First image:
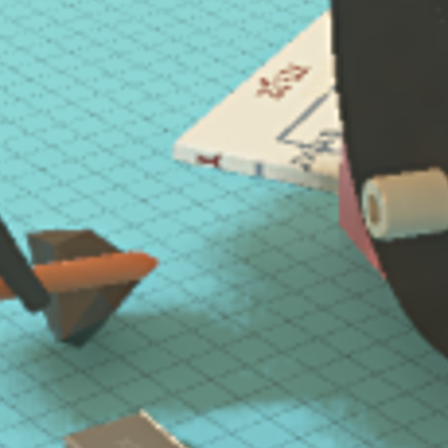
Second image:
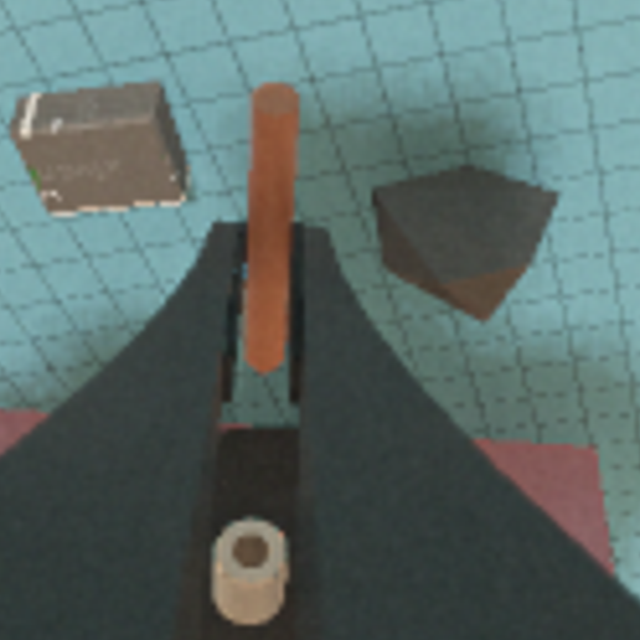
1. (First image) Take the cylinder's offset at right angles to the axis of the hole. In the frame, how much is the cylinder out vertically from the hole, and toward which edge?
3.5 mm, toward the bottom edge

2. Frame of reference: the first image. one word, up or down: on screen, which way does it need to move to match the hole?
up

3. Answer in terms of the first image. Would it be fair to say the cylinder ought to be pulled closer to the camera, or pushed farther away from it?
pulled

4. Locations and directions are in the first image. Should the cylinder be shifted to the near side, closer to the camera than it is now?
Yes

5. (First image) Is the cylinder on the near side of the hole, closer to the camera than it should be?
No
